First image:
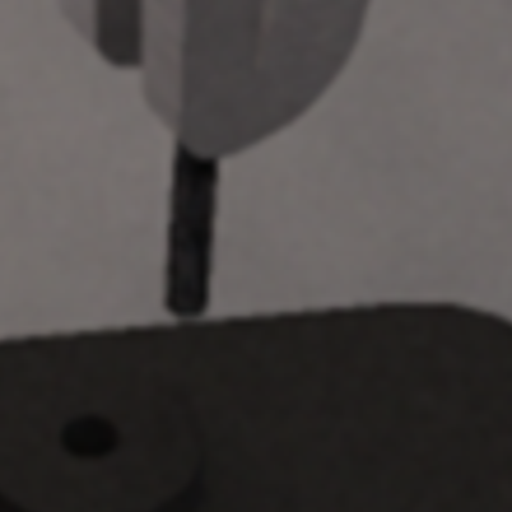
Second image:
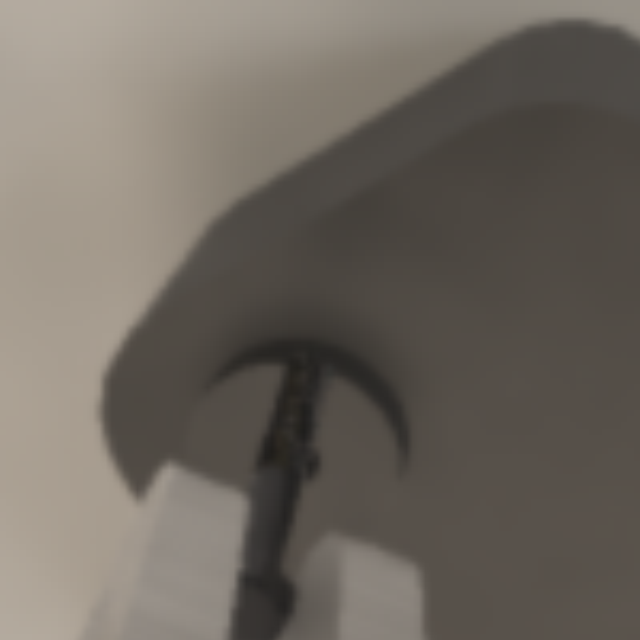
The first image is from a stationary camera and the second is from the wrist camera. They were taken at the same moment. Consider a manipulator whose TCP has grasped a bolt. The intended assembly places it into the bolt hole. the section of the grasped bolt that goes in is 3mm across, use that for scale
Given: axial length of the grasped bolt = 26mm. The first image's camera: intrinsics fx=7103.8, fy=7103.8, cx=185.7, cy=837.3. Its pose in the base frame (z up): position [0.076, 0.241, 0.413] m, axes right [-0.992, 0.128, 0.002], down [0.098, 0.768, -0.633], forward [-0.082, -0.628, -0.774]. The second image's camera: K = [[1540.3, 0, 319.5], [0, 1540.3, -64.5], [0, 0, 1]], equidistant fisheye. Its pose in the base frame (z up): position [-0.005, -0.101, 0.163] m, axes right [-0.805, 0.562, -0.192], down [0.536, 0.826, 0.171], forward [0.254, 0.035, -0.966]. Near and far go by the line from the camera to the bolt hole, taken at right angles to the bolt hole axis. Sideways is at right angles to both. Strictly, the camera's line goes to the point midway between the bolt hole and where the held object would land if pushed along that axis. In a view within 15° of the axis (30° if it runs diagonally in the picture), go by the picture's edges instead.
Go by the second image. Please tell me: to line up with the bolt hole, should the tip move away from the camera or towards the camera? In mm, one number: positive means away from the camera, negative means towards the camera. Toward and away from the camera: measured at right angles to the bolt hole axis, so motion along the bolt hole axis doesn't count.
+10
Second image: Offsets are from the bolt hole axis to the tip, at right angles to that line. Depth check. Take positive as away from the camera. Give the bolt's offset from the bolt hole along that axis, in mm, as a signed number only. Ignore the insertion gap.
-10
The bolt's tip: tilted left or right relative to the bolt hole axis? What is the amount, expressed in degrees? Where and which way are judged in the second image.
4° left
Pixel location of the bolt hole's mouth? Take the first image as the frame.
[89, 437]
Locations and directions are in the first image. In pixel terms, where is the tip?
[186, 303]
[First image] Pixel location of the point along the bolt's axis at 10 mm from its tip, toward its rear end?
[193, 202]
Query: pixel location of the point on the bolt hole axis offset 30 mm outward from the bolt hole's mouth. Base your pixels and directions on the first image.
[85, 107]
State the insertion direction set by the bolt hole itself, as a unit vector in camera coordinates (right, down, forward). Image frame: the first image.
[0.00, 0.63, 0.77]
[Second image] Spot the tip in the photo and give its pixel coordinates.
[308, 372]
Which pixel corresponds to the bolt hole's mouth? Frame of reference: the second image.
[292, 460]
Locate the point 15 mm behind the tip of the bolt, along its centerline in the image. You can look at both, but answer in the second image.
[271, 498]
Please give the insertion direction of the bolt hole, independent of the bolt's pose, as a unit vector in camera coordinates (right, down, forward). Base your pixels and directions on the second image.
[0.19, -0.17, 0.97]
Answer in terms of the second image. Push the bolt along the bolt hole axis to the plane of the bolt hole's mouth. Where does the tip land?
[323, 340]
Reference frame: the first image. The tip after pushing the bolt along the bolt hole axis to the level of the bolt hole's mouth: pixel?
[186, 354]
